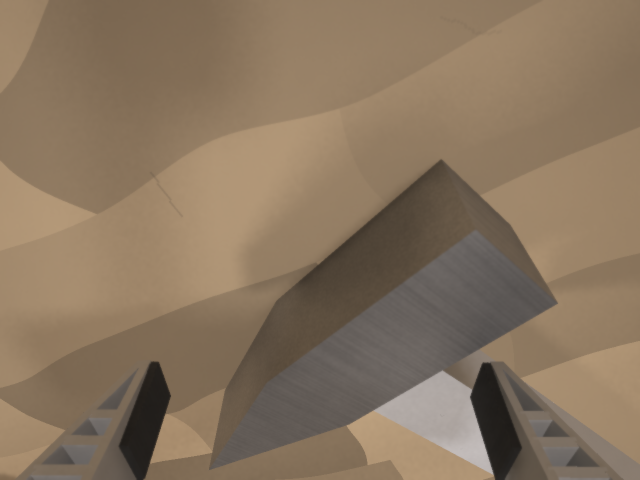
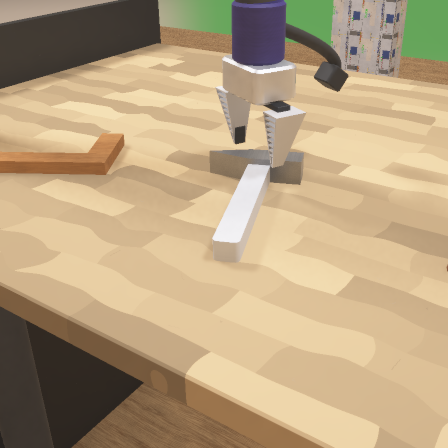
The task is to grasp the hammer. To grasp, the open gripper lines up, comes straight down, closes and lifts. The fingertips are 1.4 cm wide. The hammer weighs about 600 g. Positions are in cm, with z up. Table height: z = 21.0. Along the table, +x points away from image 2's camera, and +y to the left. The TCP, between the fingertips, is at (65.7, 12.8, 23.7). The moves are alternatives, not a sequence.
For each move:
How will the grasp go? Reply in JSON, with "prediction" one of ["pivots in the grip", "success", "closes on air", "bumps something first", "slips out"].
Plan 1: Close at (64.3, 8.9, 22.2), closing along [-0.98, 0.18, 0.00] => {"prediction": "success"}
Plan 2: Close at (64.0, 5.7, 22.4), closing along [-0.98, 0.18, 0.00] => {"prediction": "closes on air"}
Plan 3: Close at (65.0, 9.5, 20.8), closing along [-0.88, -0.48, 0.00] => {"prediction": "bumps something first"}
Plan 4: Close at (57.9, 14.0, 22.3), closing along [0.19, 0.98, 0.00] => {"prediction": "pivots in the grip"}
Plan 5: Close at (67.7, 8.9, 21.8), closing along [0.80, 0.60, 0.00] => {"prediction": "slips out"}
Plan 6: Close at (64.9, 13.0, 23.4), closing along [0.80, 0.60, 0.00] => {"prediction": "success"}
